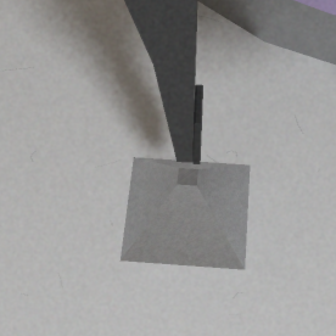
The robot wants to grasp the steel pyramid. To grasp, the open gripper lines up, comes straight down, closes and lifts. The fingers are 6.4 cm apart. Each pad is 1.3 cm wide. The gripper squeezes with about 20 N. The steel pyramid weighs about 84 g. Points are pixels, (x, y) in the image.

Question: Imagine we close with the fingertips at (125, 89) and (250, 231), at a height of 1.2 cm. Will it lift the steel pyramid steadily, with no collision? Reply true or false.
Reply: false
